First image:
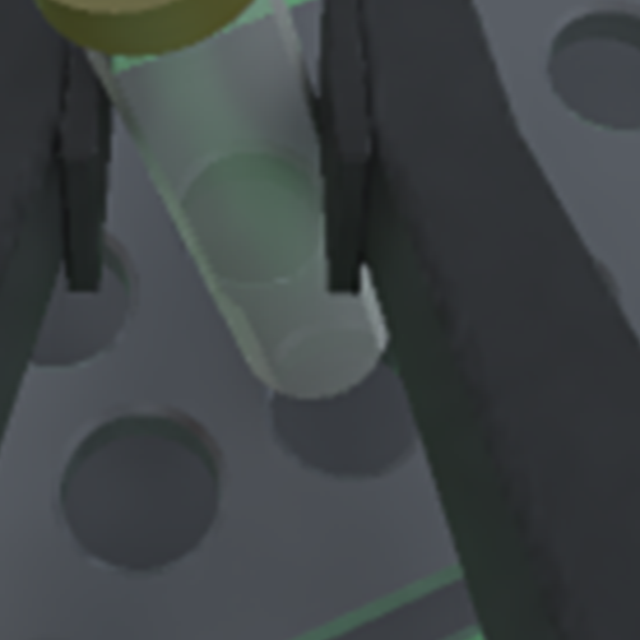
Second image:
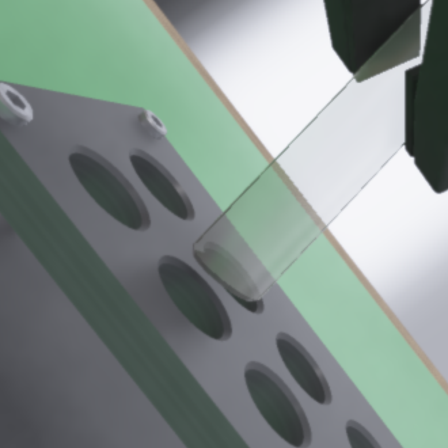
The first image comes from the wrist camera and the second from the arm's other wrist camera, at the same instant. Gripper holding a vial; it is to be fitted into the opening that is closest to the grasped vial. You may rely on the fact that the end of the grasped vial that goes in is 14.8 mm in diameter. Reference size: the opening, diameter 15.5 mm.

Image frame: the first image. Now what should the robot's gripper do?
Swing the vial's rear end 12° to the right and 3° away from the viewer, pivoting on its tip. Move the vial 4 mm to the right and 5 mm toward the viewer. Then push it straight in.
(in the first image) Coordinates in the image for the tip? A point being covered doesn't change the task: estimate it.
(315, 331)
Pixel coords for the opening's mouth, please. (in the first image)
(347, 396)
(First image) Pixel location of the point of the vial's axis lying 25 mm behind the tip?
(270, 223)
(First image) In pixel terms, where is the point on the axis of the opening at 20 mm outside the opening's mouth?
(361, 316)
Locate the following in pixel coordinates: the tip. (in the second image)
(223, 275)
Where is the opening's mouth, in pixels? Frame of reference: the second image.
(196, 297)
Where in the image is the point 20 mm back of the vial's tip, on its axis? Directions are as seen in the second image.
(303, 190)
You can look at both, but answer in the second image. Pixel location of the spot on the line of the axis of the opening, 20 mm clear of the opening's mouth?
(295, 226)
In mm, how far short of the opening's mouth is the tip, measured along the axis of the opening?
4 mm
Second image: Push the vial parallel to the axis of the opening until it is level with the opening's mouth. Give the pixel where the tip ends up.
(205, 288)
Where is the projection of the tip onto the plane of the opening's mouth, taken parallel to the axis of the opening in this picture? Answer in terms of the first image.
(313, 345)
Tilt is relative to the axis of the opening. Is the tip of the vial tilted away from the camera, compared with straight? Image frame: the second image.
No
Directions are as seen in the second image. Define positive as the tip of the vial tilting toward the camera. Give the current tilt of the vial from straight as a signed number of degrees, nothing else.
5
